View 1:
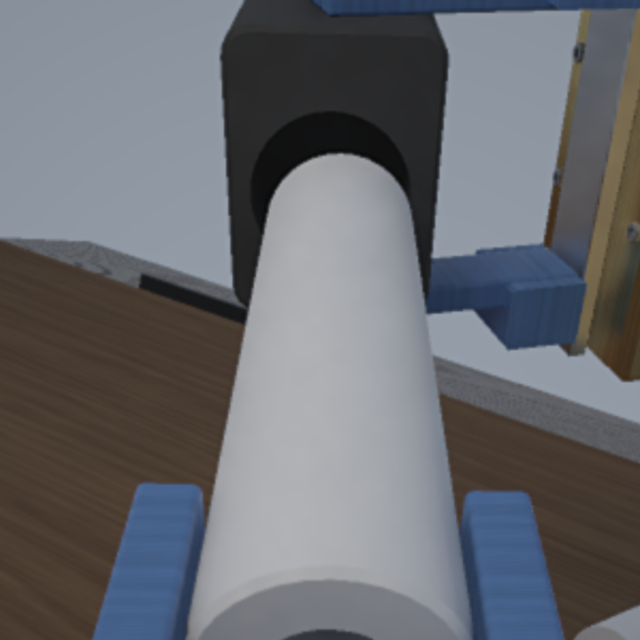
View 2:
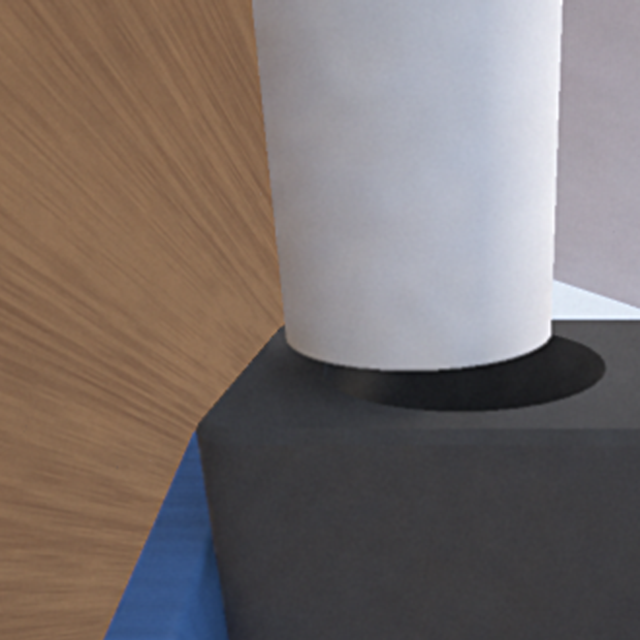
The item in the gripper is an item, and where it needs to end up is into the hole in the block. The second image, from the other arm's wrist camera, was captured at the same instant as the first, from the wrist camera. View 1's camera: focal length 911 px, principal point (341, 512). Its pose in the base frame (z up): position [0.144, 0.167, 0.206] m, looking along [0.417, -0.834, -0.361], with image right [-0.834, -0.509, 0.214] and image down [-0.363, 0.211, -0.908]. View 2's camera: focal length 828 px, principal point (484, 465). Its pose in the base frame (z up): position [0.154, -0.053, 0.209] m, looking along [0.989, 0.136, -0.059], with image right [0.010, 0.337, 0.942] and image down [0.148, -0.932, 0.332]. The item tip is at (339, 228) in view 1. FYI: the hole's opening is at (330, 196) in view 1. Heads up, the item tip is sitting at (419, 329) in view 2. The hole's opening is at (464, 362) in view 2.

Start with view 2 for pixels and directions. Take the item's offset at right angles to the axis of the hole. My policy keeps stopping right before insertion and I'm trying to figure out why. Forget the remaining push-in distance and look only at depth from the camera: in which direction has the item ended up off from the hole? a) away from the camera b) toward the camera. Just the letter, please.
b
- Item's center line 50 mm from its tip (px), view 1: (337, 325)
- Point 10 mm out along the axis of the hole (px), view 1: (329, 211)
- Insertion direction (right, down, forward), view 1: [0.01, -0.62, 0.79]
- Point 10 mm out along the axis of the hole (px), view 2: (464, 288)
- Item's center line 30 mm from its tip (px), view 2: (411, 73)
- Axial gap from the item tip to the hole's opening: 5.2 mm
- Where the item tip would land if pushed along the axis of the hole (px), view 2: (421, 367)
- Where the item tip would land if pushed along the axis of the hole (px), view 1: (339, 220)
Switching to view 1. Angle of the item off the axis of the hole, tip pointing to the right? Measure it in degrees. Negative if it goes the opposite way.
0
